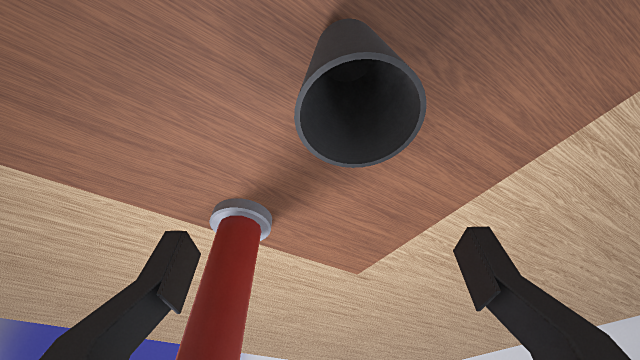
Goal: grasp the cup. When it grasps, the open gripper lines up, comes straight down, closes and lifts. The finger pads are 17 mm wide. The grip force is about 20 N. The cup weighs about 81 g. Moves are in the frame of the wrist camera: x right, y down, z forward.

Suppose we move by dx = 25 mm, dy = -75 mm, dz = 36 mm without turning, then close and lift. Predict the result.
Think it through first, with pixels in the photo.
Open fingertips: (271, 89) and (471, 85)
Their height above the table: 118 mm
Way in: clear.
Between the pads: nothing. They close 7 mm short of it.
Answer: The fingers miss it, and close on air.

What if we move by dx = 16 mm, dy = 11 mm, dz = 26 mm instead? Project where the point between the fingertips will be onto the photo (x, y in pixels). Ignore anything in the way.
(356, 250)

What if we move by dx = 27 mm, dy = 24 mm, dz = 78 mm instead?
(361, 250)
